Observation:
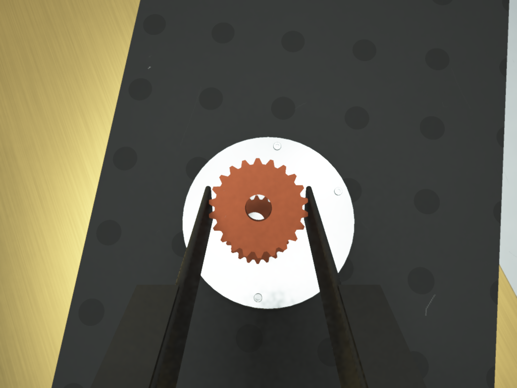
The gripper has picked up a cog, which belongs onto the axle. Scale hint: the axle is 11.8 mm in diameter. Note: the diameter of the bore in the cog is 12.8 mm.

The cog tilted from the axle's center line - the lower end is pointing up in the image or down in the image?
Up
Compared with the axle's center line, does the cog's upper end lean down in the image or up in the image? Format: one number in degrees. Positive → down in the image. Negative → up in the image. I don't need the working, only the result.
11
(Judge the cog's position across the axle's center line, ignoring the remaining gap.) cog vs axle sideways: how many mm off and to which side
2.6 mm, right
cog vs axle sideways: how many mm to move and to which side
2.6 mm, left
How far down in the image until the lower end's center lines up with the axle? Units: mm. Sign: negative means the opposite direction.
6.9
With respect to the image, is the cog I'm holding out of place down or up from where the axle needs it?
up
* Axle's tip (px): (254,223)
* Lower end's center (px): (258,206)
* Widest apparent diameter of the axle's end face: 22 px
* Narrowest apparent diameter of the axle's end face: 21 px
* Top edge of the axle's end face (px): (254,212)
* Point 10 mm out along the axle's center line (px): (253,221)
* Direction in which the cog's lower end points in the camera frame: [0.00, -0.02, 1.00]
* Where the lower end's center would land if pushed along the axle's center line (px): (259,210)
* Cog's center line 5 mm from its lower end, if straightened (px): (258,205)
